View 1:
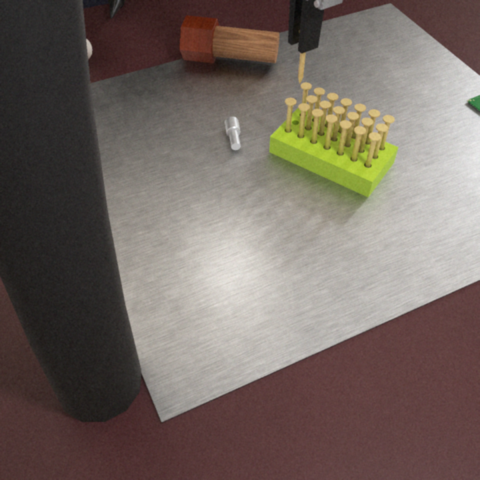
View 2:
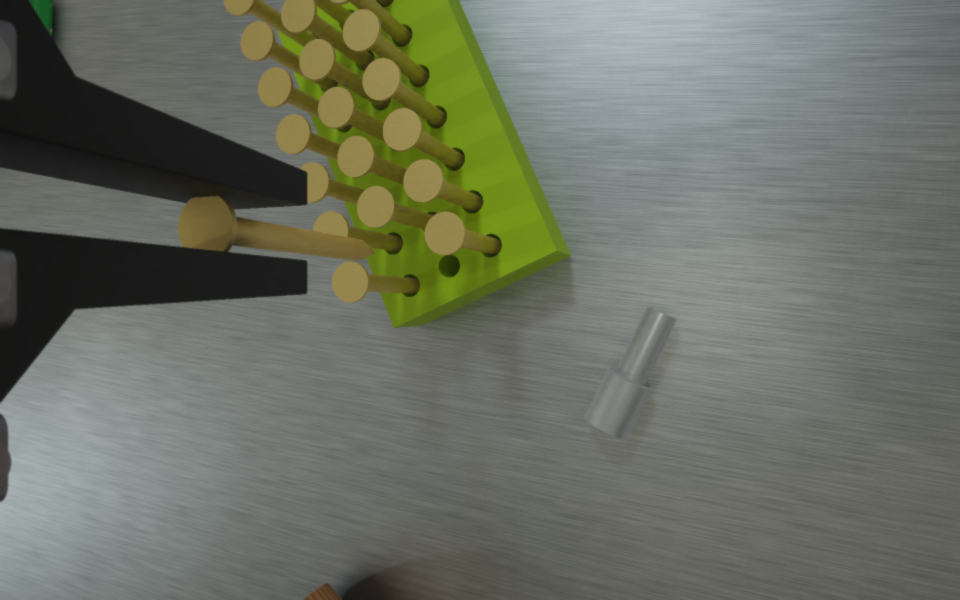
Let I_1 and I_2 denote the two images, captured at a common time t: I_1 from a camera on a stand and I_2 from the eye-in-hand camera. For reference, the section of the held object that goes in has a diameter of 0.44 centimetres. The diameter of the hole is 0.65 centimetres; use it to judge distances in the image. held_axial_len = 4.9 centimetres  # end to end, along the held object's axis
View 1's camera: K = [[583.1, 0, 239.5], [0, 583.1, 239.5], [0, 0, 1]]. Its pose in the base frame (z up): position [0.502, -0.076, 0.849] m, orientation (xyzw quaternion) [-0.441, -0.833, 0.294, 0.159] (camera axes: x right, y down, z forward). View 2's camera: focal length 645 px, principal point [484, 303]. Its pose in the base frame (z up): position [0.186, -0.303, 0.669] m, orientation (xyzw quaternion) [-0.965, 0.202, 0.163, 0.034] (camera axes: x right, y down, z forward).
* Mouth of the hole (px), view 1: [295, 122]
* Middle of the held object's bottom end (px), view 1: [299, 83]
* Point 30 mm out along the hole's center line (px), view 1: [298, 95]
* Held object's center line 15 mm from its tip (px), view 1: [301, 68]
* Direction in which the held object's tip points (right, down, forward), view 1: [-0.01, 0.63, 0.78]
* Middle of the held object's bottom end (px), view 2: [373, 252]
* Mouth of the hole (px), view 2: [449, 266]
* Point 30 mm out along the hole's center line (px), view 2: [400, 258]
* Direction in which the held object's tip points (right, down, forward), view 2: [0.33, 0.00, 0.94]
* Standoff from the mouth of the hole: 42.8 mm
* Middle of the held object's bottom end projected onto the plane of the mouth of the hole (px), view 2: [449, 264]
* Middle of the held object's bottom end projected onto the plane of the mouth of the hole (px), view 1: [295, 123]
